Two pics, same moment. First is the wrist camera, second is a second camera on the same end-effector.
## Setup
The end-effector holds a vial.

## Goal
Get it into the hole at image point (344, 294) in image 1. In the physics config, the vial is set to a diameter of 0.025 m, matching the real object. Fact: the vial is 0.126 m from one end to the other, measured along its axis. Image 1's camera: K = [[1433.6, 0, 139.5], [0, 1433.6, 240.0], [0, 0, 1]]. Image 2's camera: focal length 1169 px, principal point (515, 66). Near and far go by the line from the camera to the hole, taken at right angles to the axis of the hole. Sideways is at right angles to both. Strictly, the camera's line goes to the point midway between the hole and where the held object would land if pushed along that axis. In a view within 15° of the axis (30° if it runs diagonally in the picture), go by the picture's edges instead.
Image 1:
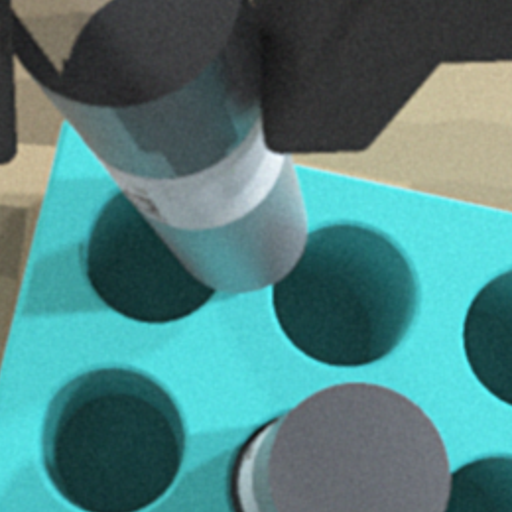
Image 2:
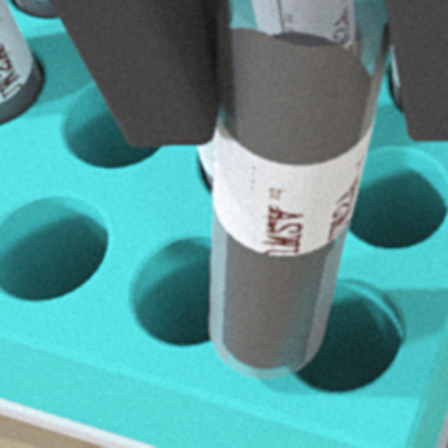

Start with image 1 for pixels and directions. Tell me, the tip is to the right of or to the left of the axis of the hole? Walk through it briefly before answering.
Tip at (240, 227), hole at (344, 294)
Gap along the axis ≈ 8.1 mm
Pushed straight in, it lands at (237, 236)
Its miss has a component of 106.0 px left
Scale that way ≈ 5.26 px/mm
Offset = 106.0 / 5.26 = 20.2 mm
=> left
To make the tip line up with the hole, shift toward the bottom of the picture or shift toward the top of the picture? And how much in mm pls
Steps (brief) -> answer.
Tip at (240, 227), hole at (344, 294)
Gap along the axis ≈ 8.1 mm
Pushed straight in, it lands at (237, 236)
Its miss has a component of 58.5 px toward the top of the picture
Scale that way ≈ 5.17 px/mm
Offset = 58.5 / 5.17 = 11.3 mm
=> 11.3 mm down
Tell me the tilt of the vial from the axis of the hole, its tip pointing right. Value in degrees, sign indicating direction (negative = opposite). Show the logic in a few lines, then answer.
Tip at (240, 227)
50 mm back along its center line: (208, 164)
If it were straight, that would be at (261, 160)
The difference has a component of 52.6 px left
At about 6.6 px/mm, that's 52.6 / 6.6 = 8.0 mm
Its top leans asin(8.0 / 50) = 9° that way, so its tip points right
=> 9
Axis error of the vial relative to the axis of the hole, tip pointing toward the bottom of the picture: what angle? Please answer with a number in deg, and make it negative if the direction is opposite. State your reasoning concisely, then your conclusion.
Tip at (240, 227)
50 mm back along its center line: (208, 164)
If it were straight, that would be at (261, 160)
The difference has a component of 3.2 px toward the bottom of the picture
At about 6.4 px/mm, that's 3.2 / 6.4 = 0.5 mm
Its top leans asin(0.5 / 50) = 1° that way, so its tip points toward the top of the picture
=> -1
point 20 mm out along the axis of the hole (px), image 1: (360, 276)
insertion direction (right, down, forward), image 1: [0.01, 0.20, 0.98]
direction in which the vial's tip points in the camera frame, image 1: [0.16, 0.18, 0.97]
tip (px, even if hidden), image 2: (267, 326)
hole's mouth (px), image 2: (193, 287)
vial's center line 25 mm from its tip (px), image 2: (273, 279)
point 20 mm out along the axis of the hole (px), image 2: (177, 249)
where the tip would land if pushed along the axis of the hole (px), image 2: (271, 339)
